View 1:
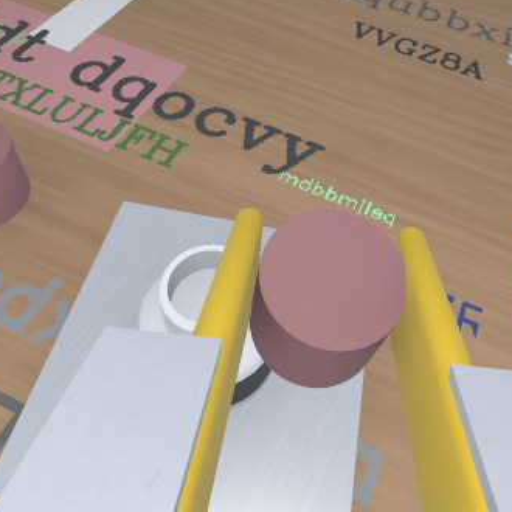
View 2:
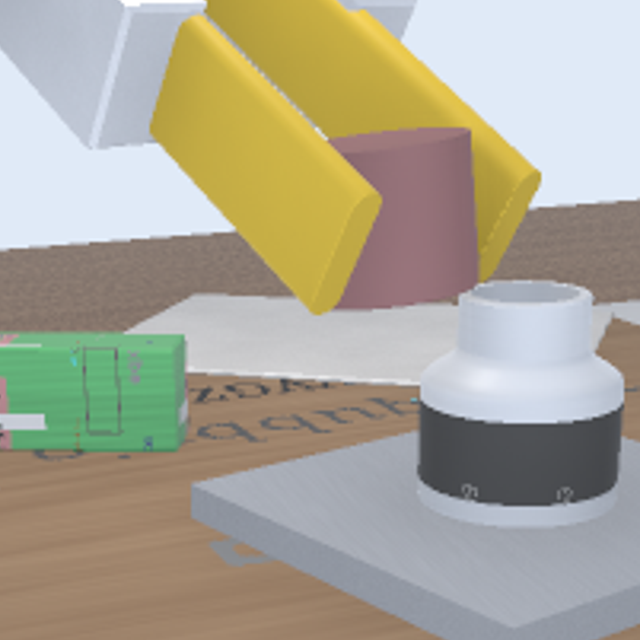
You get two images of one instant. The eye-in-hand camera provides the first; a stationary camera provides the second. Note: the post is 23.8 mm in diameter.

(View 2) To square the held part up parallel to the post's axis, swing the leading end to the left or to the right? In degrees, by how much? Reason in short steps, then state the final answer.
Leading end at [390, 290]
20 mm back along its center line: [380, 169]
If it were straight, that would be at [392, 169]
The difference has a component of 11.8 px to the left
At about 6.04 px/mm, that's 11.8 / 6.04 = 2.0 mm
Its upper end leans asin(2.0 / 20) = 6° that way, so its leading end points to the right
Final answer: Left, 6°

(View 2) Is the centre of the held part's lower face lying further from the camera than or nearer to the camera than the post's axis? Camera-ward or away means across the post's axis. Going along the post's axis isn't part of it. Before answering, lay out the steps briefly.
View 2: leading end at [390, 290], post at [525, 292]
View 1: leading end at [314, 319], post at [208, 284]
Let g be the gap along the axis, d the offset away from view 2's camera, and s the offset to the right in view 2
s ≈ -23.4 mm
In view 2 it looks 0.1 mm out along the axis: 0.98 g + 0.19 d + 0.01 s = 0.1
In view 1 it looks 23.4 mm across the axis (right is positive): -0.89 d - 0.45 s = 23.4
Solving: g = 3.1 mm, d = -14.5 mm
Final answer: Nearer
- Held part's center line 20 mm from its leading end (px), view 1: [330, 284]
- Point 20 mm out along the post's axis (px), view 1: [204, 240]
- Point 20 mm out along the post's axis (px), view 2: [531, 177]
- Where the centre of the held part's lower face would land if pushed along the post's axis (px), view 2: [390, 307]
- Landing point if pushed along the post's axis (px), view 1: [313, 325]

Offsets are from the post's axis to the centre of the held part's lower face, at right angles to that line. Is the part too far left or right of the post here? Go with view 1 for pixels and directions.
right
